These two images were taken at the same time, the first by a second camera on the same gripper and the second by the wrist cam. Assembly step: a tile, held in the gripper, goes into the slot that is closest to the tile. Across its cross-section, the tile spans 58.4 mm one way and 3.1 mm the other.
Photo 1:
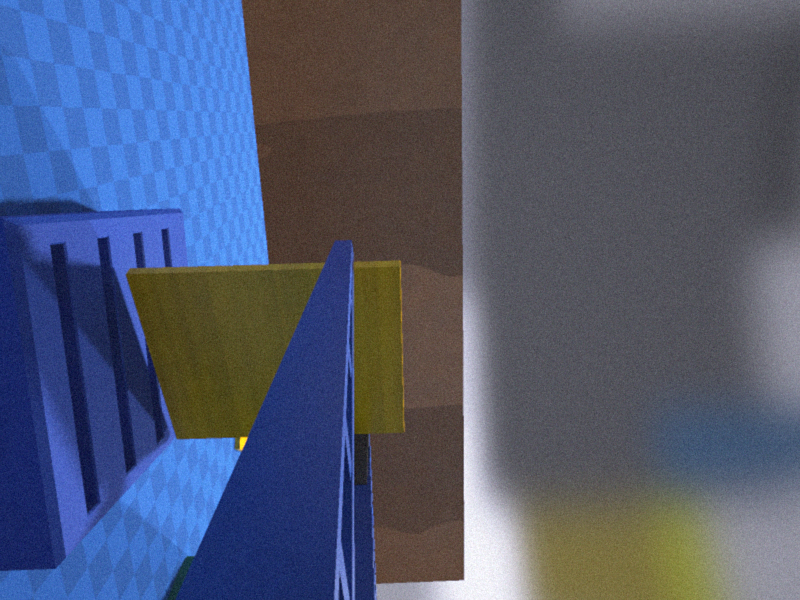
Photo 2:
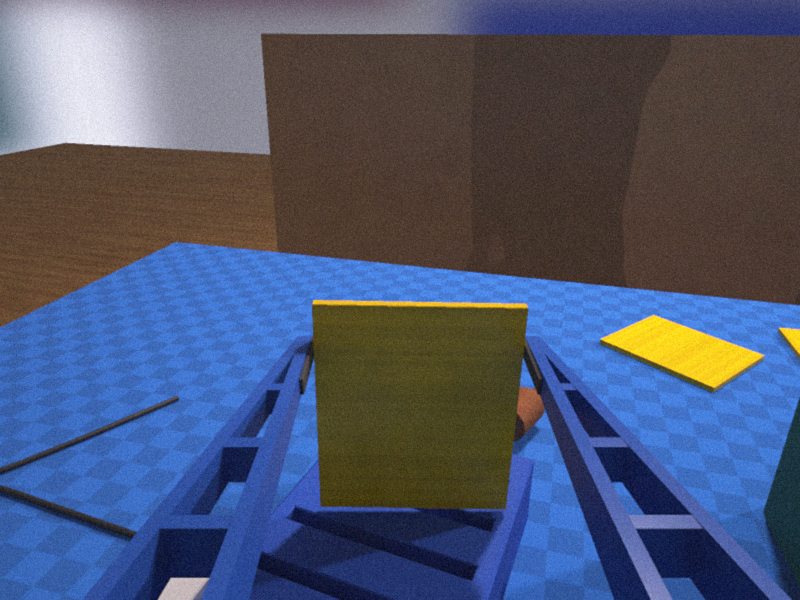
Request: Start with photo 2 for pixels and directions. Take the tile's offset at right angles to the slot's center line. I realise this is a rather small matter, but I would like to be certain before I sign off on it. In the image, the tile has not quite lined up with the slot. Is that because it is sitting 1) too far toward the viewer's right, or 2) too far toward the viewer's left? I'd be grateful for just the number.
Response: 1

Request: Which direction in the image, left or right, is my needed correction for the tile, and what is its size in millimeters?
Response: Left, 4 mm

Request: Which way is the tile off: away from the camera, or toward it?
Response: toward

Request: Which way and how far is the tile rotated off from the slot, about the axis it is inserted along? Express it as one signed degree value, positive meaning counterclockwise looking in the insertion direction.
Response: +22.8°
